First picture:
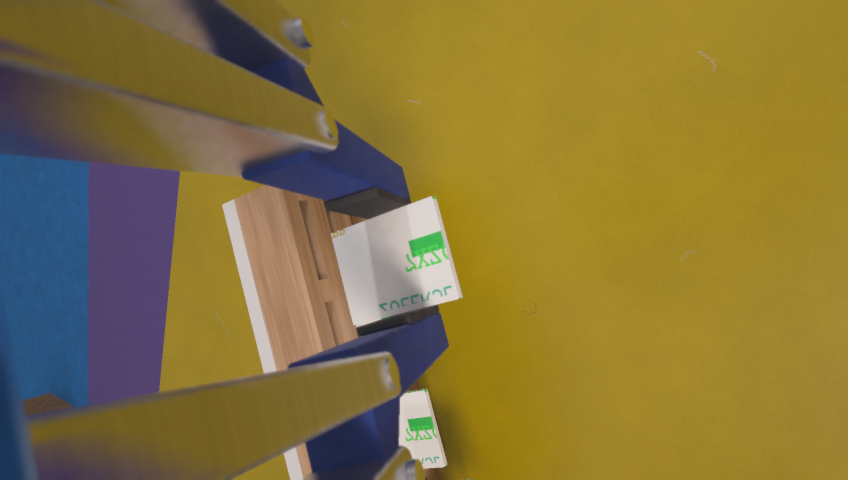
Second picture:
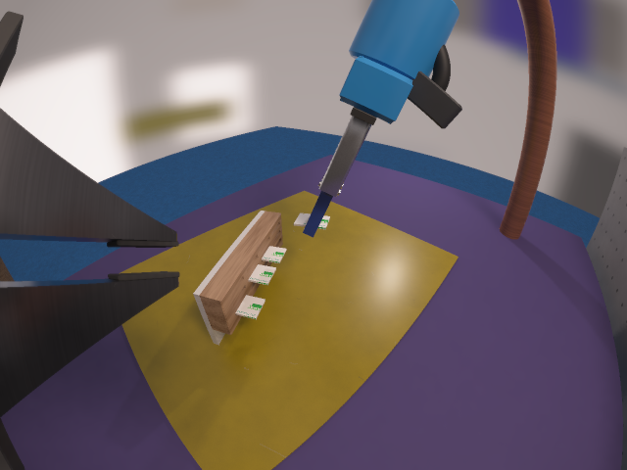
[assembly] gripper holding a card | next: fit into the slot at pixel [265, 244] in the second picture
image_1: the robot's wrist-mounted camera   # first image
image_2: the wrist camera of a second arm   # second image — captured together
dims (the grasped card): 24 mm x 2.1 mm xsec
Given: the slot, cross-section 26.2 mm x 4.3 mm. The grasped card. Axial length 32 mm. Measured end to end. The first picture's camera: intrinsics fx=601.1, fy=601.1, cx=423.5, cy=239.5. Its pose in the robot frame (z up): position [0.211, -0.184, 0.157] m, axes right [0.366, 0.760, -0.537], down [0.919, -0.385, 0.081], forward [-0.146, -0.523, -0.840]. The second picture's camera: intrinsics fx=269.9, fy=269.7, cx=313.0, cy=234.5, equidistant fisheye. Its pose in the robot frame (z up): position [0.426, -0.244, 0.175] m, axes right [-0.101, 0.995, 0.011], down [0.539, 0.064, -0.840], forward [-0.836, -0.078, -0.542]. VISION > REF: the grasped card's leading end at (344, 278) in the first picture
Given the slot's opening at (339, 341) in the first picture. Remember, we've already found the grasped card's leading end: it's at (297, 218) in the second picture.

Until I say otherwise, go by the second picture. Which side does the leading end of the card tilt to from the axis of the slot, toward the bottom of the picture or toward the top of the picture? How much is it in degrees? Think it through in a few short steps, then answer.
Leading end at (297, 218)
30 mm back along its center line: (326, 222)
If it were straight, that would be at (326, 222)
The difference has a component of 0.0 px toward the top of the picture
At about 1.0 px/mm, that's 0.0 / 1.0 = 0.0 mm
Its back end leans asin(0.0 / 30) = 0° that way
Answer: 0°
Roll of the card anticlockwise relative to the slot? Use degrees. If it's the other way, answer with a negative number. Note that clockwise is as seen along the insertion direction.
-1
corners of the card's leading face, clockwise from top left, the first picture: (330, 233), (335, 233), (358, 323), (352, 325)
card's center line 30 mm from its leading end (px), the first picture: (440, 249)
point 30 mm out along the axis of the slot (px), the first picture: (414, 323)
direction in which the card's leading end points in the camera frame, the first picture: [-0.80, 0.26, 0.54]
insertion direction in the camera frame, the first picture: [-0.80, 0.26, 0.54]
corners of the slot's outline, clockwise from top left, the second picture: (269, 235), (269, 239), (260, 253), (260, 249)
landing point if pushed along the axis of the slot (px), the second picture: (269, 215)
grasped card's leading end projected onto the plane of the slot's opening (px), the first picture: (265, 303)
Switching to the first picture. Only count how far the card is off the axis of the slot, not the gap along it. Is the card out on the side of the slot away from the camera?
No
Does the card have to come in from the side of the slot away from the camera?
No
